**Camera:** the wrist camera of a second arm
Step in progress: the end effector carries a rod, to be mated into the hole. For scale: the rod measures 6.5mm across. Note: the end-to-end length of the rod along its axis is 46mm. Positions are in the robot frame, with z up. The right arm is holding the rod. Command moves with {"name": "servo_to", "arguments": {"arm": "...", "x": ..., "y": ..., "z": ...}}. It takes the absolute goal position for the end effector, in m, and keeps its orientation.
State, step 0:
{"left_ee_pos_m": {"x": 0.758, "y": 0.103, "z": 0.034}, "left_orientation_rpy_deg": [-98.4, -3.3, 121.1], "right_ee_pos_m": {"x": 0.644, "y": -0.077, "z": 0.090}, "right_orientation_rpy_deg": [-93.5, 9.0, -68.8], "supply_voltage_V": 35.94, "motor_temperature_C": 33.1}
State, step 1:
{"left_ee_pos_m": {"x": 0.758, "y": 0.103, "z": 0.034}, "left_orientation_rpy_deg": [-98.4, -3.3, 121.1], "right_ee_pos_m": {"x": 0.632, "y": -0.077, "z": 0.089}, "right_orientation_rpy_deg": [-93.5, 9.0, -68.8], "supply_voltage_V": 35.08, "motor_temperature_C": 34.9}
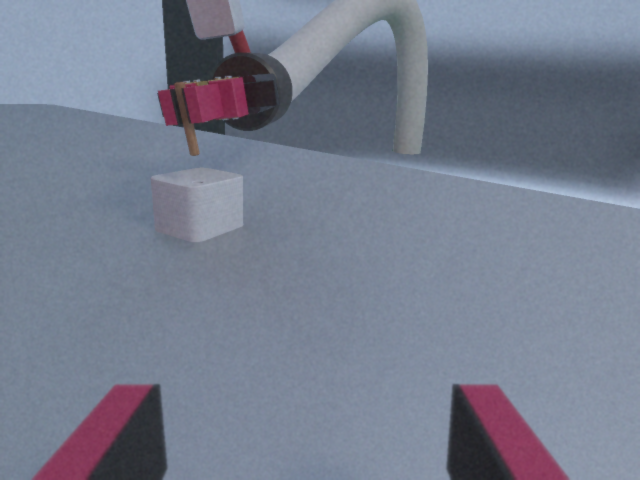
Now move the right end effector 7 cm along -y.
{"name": "servo_to", "arguments": {"arm": "right", "x": 0.632, "y": -0.147, "z": 0.089}}

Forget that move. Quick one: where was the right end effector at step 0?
{"x": 0.644, "y": -0.077, "z": 0.090}
